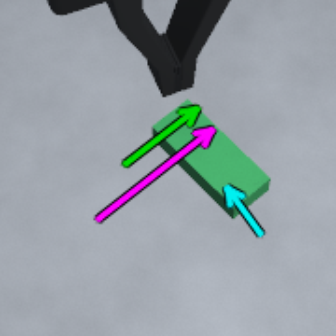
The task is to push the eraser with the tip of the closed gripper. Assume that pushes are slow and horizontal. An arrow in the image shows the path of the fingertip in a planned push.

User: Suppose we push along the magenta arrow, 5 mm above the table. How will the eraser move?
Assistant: It slides, and turns clockwise by about 45° (seen from above).
